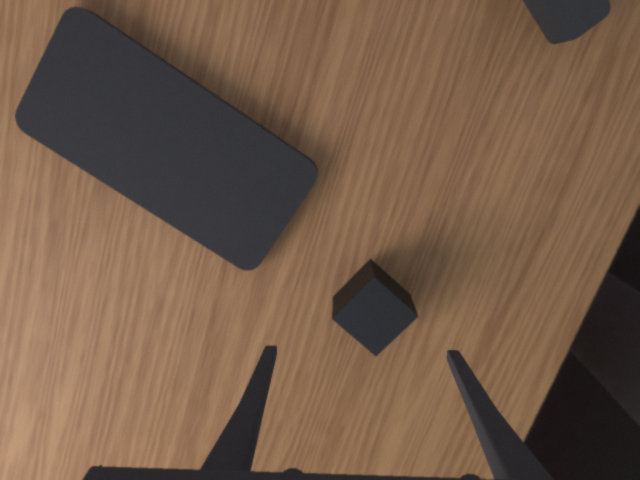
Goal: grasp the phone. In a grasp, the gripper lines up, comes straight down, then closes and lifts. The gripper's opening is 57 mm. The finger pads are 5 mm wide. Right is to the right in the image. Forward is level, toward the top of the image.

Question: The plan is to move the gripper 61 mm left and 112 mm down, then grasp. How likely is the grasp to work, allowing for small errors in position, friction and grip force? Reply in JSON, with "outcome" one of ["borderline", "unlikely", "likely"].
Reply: {"outcome": "unlikely"}
